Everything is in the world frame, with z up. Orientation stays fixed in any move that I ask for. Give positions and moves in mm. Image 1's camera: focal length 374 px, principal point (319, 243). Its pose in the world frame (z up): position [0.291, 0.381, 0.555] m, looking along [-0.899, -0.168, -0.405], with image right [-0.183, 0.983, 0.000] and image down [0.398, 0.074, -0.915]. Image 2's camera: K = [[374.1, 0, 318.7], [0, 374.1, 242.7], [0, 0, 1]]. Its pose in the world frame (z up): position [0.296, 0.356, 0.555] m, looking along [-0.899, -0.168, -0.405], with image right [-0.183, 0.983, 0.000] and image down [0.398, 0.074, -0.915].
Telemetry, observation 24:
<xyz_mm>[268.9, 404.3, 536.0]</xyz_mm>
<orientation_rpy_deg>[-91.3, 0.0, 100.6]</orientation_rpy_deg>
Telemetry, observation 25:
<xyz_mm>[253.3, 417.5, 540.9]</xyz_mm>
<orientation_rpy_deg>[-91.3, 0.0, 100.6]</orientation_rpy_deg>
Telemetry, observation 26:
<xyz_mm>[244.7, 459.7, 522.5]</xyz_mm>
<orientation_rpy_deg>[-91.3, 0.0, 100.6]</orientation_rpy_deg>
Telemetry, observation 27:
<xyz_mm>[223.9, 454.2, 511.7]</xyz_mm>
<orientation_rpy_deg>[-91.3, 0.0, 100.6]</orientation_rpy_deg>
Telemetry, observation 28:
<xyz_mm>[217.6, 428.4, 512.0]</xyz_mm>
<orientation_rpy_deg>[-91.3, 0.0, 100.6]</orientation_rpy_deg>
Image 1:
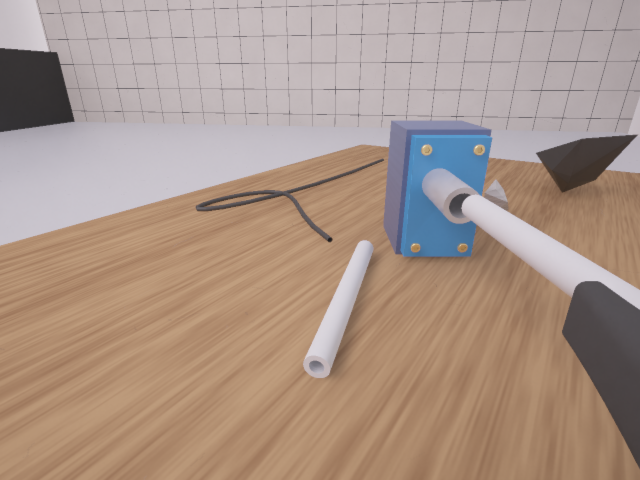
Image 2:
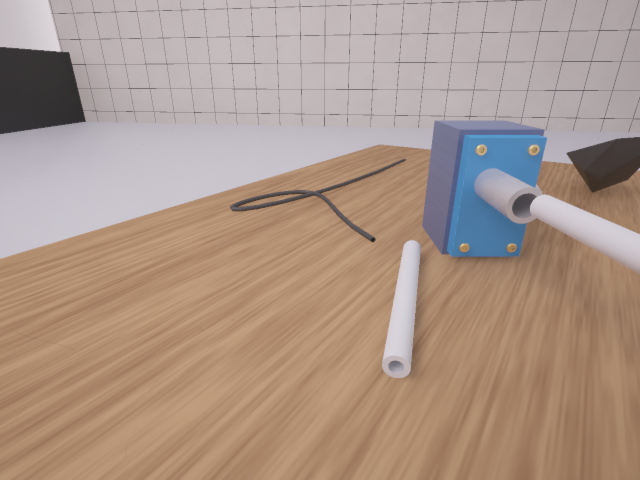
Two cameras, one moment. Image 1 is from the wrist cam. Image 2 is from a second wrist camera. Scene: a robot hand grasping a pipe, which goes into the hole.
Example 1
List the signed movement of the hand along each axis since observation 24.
[-51.3, 24.1, -24.0]
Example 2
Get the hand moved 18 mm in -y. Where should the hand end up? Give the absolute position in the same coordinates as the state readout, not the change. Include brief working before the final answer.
Now at [217.6, 428.4, 512.0]
Move by [0.0, -18.0, 0.0]
x: 217.6 + 0.0 = 217.6
y: 428.4 - 18.0 = 410.4
z: 512.0 + 0.0 = 512.0
Final answer: [217.6, 410.4, 512.0]
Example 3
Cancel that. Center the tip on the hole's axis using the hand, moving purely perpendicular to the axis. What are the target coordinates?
[217.6, 428.5, 508.7]
